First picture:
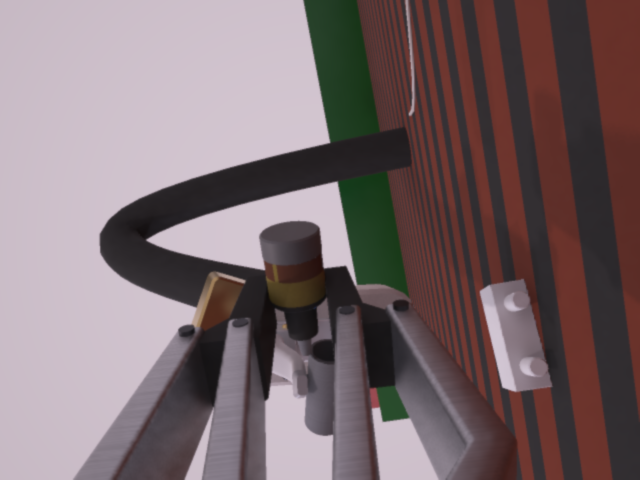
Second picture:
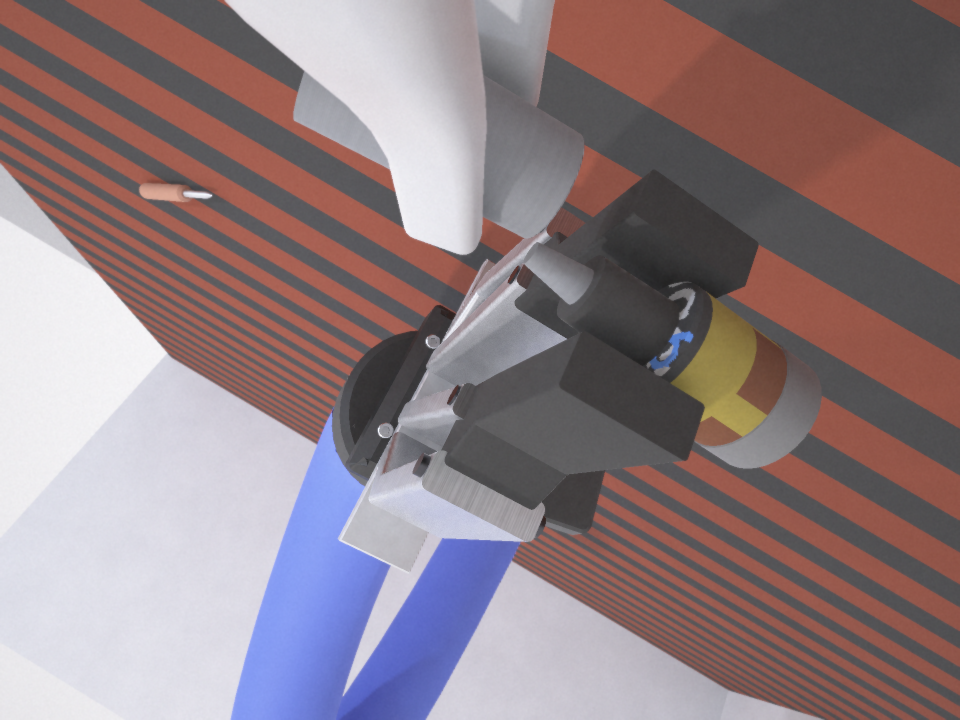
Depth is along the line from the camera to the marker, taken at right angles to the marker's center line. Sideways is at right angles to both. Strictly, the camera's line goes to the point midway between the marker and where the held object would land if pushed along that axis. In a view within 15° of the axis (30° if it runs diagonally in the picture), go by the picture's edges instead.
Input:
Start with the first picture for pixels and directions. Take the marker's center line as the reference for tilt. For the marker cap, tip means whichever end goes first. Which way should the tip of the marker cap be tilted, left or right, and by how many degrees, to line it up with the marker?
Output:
Left, 9 degrees

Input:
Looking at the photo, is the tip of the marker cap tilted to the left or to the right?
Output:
To the right.

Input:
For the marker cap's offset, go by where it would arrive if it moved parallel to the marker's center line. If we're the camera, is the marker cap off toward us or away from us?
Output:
away from us

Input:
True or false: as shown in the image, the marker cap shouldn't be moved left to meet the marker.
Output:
False

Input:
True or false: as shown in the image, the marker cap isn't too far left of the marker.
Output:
True

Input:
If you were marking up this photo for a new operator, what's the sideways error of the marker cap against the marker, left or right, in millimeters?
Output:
Right, 8.7 mm

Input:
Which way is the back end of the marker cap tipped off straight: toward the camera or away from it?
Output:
The back end is tipped away from the camera.

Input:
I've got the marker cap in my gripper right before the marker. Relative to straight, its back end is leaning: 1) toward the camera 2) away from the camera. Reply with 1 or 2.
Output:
2

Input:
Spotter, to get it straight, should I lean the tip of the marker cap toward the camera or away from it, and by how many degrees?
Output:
Away from the camera, 2°
